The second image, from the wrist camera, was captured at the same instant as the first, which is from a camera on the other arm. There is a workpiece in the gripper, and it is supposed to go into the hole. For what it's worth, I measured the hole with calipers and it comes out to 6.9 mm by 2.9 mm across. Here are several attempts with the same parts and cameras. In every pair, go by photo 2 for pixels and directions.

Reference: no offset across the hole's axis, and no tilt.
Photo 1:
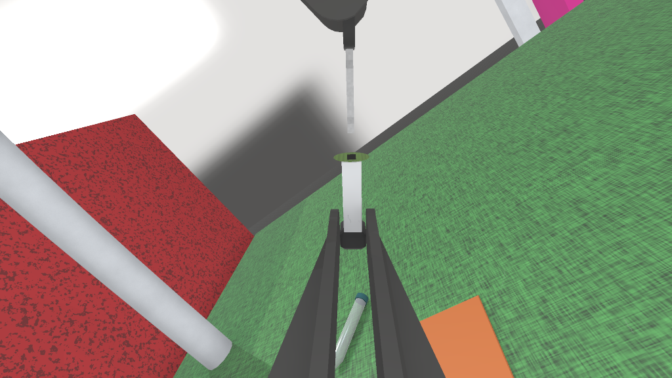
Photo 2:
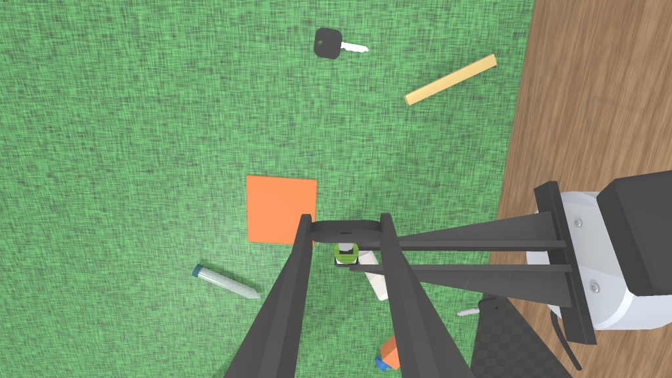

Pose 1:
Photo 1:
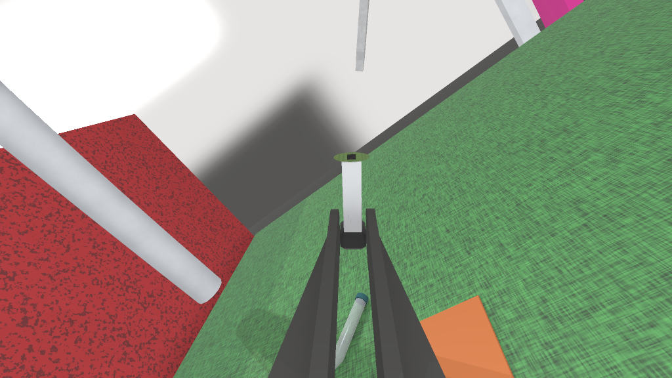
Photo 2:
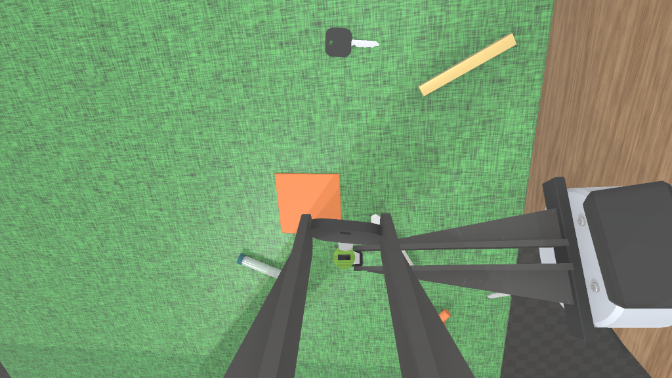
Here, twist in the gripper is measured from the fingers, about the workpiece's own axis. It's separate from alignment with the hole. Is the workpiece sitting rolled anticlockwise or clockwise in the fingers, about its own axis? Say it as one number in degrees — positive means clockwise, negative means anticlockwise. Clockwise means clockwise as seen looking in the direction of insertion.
6
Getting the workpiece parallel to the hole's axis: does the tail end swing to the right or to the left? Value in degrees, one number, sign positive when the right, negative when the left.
-9
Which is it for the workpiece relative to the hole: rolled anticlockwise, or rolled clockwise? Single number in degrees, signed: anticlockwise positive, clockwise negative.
-6
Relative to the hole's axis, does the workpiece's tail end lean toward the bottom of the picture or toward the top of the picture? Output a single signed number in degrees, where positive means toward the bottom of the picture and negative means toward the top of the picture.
-5
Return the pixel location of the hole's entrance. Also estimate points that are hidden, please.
[344, 257]
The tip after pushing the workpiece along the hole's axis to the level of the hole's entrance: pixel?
[354, 251]
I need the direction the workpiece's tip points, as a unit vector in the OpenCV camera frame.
[0.03, 0.32, 0.95]

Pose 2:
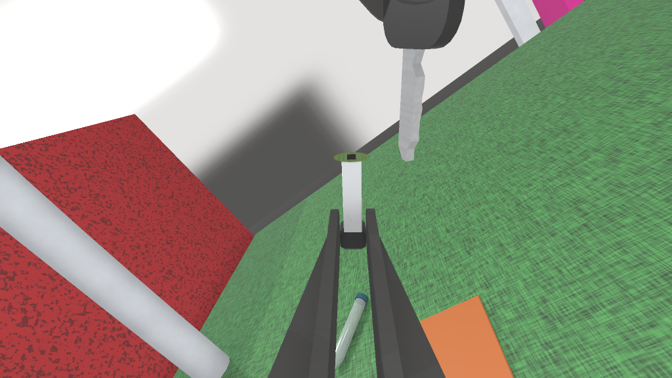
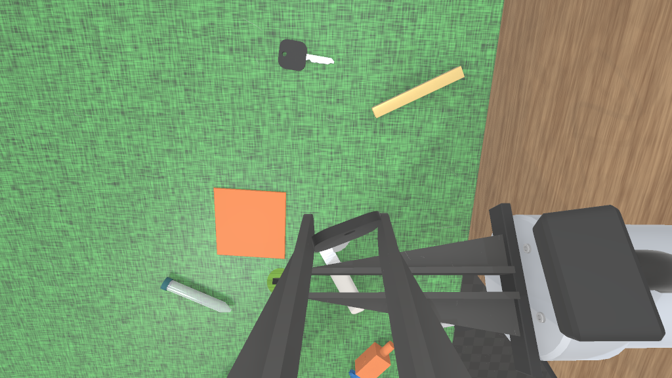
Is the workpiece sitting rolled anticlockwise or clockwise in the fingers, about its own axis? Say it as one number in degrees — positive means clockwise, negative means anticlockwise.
-21
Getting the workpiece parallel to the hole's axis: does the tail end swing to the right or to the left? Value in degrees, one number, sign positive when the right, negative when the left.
-5
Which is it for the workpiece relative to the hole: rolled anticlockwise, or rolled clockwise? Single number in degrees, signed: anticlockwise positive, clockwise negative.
21
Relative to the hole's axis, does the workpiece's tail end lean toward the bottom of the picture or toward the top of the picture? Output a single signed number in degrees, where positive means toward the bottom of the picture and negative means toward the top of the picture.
0
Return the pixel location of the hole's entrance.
[279, 281]
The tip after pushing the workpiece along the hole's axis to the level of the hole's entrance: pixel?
[339, 250]
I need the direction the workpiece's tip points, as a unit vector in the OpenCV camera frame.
[-0.06, 0.32, 0.94]

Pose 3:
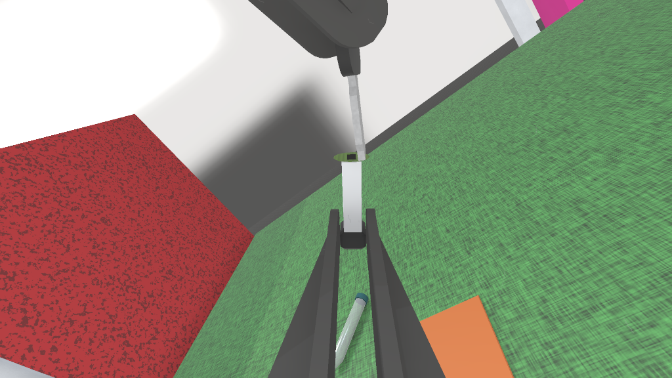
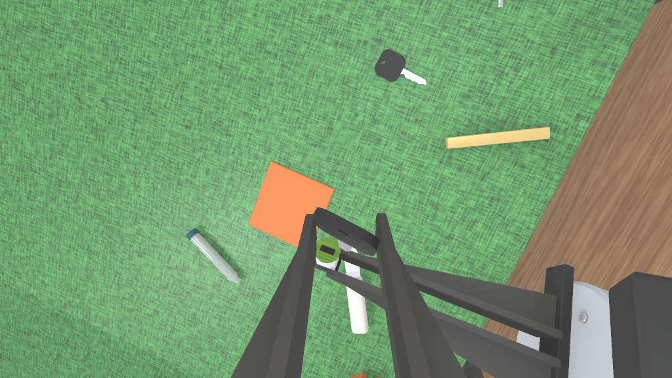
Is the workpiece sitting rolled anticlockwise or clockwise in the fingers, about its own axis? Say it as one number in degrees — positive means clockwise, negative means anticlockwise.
29
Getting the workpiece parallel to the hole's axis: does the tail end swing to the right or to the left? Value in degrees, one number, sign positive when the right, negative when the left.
3
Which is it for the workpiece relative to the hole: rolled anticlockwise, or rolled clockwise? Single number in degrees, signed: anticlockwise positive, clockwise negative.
-8
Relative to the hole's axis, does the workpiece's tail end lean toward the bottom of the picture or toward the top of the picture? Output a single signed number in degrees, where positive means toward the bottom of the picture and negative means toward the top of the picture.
5
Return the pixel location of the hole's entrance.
[327, 249]
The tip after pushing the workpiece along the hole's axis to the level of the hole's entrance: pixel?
[345, 249]
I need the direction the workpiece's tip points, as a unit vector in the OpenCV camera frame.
[0.03, 0.32, 0.95]

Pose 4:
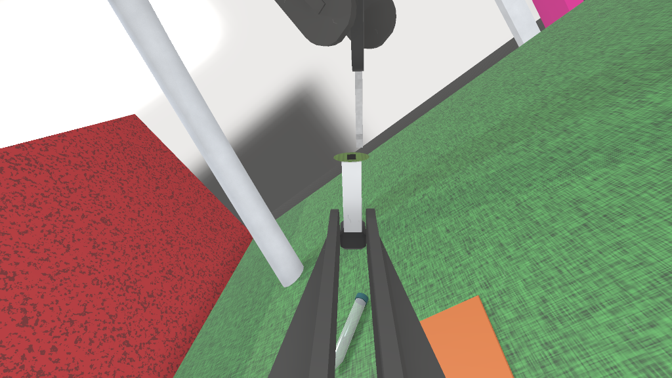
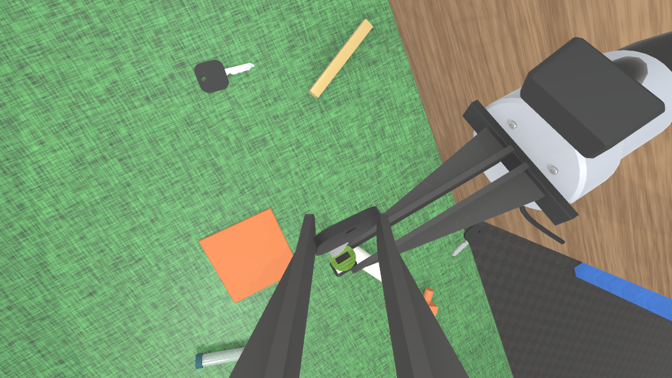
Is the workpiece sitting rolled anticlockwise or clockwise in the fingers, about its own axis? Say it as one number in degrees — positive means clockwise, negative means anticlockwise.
-28
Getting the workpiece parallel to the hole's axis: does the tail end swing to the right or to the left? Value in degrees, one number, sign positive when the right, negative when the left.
-7
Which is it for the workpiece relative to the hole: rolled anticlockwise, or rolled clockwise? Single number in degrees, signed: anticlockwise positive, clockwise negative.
-3
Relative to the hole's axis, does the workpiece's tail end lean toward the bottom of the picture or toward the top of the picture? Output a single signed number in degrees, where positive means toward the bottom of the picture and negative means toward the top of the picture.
-4
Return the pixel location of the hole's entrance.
[342, 257]
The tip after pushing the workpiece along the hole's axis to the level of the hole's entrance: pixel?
[336, 254]
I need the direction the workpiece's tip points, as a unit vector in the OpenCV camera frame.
[-0.09, 0.38, 0.92]

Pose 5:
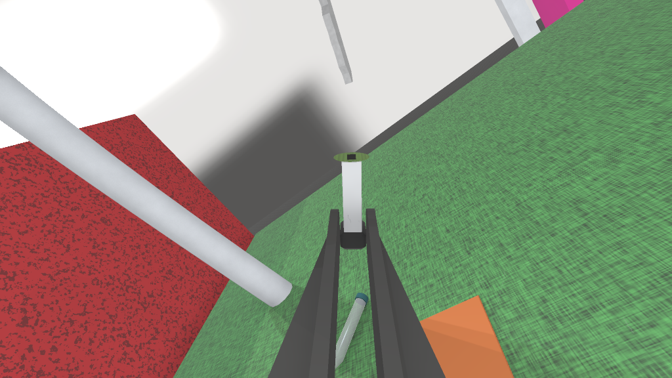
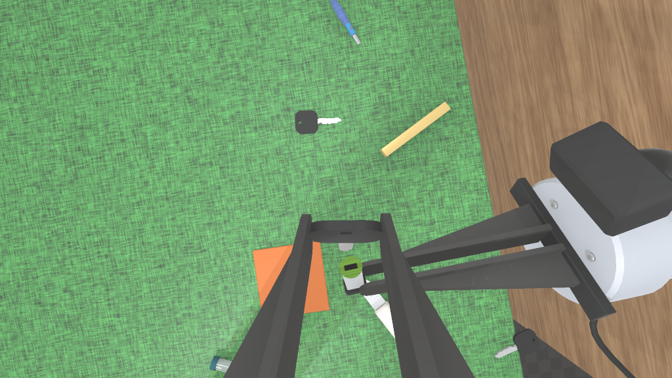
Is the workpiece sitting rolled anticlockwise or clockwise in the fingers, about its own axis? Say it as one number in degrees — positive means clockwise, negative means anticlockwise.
0
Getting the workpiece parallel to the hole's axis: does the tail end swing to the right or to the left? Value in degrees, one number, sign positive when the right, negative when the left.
-2
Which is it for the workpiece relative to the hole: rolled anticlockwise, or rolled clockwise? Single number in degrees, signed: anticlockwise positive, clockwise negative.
-12
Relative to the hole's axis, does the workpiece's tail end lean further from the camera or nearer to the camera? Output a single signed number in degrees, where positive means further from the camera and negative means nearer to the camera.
-16
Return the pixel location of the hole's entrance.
[350, 267]
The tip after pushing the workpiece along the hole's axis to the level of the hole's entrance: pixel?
[351, 267]
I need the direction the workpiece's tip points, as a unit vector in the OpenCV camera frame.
[0.03, 0.32, 0.95]
